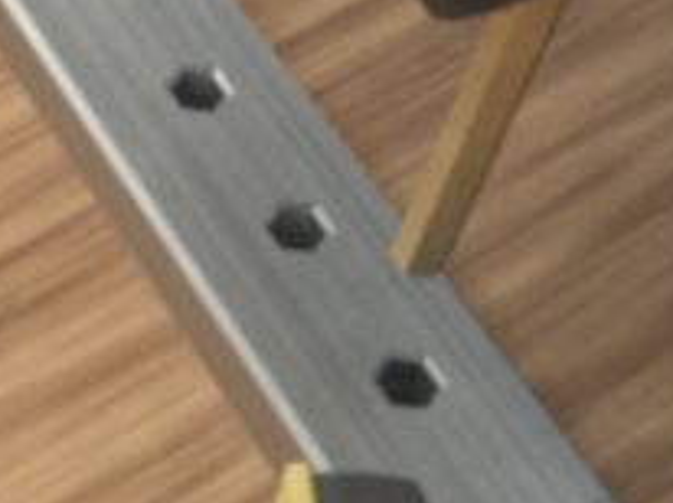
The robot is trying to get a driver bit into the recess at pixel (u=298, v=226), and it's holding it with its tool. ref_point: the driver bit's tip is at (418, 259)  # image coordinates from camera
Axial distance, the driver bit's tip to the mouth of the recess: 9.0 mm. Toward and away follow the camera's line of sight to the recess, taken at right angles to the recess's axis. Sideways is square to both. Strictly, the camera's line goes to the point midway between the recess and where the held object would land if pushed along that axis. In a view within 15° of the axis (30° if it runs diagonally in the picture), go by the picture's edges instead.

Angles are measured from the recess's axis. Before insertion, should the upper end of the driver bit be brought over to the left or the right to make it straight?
left

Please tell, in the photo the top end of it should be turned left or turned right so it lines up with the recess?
left

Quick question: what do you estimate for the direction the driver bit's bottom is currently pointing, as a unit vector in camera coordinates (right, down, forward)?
[-0.03, 0.60, 0.80]

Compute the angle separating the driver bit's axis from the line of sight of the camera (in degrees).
38.3

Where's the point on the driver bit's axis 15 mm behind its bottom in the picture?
(468, 145)

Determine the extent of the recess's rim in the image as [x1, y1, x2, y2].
[269, 205, 327, 248]

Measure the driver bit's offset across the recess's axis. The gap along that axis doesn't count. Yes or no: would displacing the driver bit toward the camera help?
No

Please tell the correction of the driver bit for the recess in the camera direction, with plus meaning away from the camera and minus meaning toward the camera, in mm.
+7 mm

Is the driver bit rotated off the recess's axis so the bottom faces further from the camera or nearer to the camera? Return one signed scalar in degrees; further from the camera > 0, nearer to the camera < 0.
3.1

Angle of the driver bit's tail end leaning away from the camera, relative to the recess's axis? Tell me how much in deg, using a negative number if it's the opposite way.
-3.1

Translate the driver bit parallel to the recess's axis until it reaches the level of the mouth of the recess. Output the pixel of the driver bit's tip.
(393, 325)
